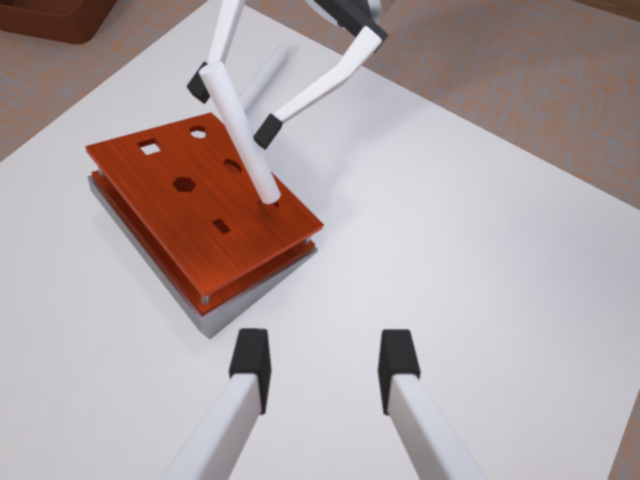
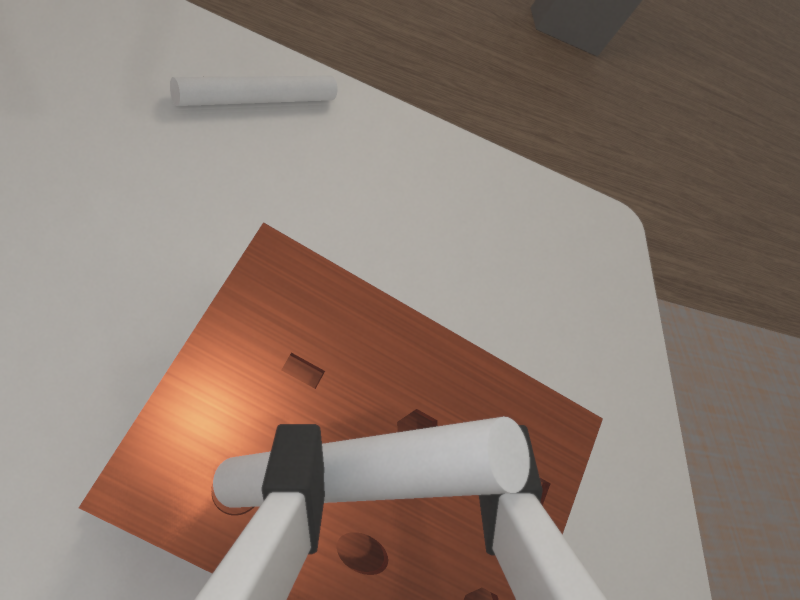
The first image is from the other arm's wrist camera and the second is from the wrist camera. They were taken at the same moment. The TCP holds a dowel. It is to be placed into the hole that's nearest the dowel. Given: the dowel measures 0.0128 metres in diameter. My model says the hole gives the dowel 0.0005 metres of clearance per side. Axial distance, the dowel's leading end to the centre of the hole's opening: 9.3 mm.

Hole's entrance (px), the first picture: (268, 203)
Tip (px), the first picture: (271, 197)
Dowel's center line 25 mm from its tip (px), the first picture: (256, 166)
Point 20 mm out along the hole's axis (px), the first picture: (274, 182)
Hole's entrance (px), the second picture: (237, 489)
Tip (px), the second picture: (234, 481)
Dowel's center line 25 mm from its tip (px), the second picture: (293, 476)
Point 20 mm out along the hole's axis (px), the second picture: (239, 493)
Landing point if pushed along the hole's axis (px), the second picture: (234, 480)
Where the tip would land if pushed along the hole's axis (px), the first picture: (268, 206)
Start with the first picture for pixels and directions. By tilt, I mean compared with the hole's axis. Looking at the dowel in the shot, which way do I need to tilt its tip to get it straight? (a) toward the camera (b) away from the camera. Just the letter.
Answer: b
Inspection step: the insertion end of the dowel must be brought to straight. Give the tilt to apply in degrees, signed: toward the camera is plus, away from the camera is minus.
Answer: -3°
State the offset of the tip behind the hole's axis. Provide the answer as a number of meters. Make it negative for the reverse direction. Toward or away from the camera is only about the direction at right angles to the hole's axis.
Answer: -0.002
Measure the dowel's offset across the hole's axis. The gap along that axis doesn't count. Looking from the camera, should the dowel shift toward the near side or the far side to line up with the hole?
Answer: Far side
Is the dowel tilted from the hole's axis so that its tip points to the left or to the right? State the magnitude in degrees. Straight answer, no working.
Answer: 31° right
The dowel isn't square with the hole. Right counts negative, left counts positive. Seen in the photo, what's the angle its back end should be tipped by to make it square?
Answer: -31°
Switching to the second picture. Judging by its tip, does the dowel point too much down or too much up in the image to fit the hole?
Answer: down
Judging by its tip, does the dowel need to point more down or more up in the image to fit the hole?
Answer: up
